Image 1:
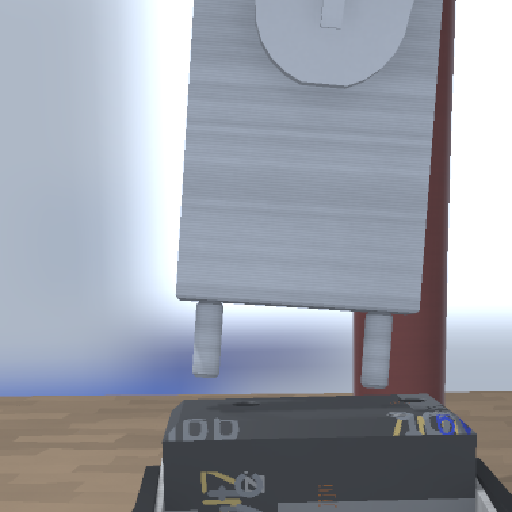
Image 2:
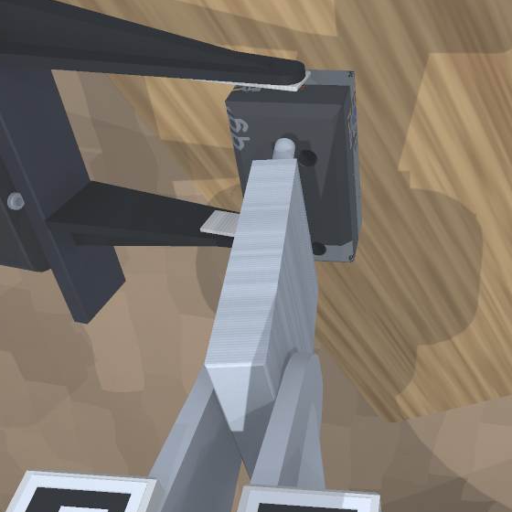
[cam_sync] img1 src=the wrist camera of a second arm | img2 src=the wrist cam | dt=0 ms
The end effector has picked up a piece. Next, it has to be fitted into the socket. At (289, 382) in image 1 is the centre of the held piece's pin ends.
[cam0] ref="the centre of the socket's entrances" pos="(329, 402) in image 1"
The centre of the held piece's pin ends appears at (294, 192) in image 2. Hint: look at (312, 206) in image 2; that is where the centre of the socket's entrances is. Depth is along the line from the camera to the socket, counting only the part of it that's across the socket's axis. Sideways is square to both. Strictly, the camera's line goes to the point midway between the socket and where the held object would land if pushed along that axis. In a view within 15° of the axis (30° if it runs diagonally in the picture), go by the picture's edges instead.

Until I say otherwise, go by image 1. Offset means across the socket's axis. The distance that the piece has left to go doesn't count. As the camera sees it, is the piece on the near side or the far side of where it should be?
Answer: the near side
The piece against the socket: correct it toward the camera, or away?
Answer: away
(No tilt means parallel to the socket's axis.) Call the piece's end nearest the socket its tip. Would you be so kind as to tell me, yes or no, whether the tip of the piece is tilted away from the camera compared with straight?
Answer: No
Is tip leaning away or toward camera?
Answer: toward
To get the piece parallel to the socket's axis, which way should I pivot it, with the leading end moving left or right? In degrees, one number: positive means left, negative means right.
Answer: -4.6
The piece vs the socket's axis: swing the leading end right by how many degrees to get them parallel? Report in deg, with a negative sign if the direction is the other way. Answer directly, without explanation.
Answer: 4.6
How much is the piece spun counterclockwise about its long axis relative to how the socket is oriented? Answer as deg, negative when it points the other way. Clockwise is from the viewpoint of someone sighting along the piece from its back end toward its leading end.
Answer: 1.2
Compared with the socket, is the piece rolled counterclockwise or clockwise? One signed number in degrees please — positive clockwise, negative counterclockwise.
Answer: -1.2
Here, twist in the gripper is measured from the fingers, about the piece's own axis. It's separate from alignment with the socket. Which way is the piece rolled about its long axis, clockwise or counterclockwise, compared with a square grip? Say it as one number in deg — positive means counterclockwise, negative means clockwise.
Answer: 0.9
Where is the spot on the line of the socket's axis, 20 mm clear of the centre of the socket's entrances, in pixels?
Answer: (328, 279)
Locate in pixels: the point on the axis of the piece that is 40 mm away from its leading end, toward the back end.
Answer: (306, 130)
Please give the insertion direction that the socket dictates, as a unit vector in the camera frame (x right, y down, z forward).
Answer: [0.03, 0.99, 0.16]
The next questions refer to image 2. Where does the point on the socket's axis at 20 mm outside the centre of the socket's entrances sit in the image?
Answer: (295, 260)
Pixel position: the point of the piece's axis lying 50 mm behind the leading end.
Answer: (266, 377)
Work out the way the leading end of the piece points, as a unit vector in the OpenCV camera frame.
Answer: [-0.03, -0.66, 0.75]
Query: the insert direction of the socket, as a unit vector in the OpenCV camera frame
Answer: [0.07, -0.59, 0.80]
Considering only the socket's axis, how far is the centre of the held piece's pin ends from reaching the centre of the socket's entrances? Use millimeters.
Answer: 3.8 mm
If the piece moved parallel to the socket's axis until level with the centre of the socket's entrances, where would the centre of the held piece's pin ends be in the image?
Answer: (297, 183)
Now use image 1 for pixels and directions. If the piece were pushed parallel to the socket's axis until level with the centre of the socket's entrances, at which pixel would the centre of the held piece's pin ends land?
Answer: (290, 405)
